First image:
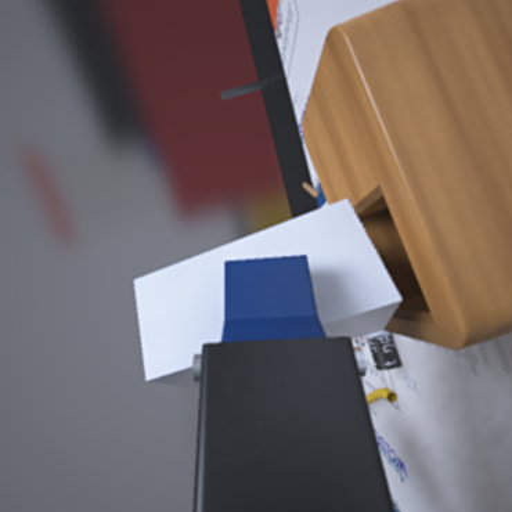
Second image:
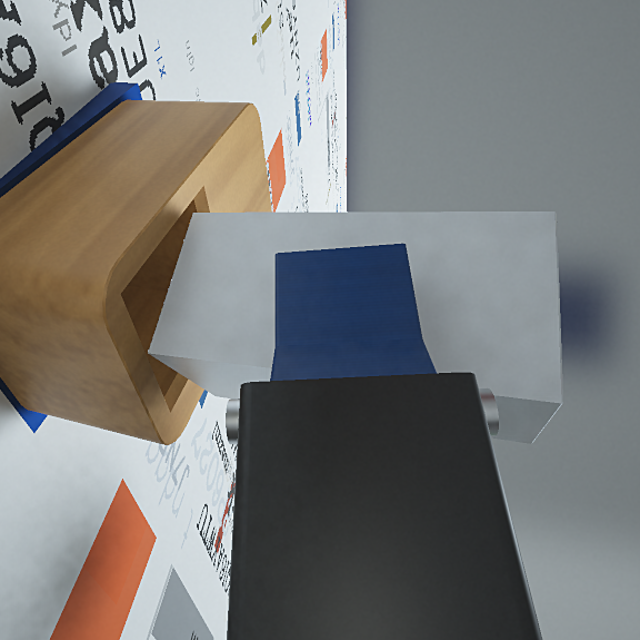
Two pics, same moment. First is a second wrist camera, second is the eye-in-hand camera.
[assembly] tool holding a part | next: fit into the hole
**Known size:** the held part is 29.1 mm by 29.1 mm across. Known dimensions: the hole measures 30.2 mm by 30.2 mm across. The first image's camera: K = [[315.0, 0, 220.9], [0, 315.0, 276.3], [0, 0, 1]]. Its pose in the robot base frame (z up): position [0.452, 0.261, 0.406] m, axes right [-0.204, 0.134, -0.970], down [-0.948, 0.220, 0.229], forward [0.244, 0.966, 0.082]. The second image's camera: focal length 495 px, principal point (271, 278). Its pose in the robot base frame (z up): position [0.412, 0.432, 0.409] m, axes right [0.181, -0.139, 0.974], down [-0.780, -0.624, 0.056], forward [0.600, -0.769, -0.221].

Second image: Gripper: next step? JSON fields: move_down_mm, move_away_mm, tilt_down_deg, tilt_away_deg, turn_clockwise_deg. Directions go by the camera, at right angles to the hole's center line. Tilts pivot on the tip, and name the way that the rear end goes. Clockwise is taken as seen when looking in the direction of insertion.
{"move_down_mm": -1.9, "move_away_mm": -0.6, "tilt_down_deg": 4, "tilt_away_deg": 5, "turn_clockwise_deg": 22}

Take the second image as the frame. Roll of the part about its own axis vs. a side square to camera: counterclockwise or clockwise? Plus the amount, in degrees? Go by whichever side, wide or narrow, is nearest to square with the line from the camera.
clockwise, 21.5 deg
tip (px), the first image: (367, 268)
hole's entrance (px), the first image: (377, 261)
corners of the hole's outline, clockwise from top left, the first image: (342, 223), (379, 195), (427, 316), (376, 309)
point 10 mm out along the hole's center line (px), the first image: (342, 273)
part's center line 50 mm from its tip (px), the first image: (202, 324)
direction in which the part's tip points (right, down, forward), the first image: [0.92, -0.34, -0.18]
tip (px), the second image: (203, 309)
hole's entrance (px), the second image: (187, 298)
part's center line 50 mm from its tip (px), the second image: (458, 330)
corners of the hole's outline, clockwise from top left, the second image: (201, 198), (225, 300), (172, 399), (130, 294)
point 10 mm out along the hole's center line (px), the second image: (230, 305)
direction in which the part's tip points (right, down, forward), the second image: [-0.93, -0.05, 0.37]
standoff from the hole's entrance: 4.0 mm
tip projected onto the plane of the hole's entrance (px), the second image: (187, 307)
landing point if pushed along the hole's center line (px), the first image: (381, 263)
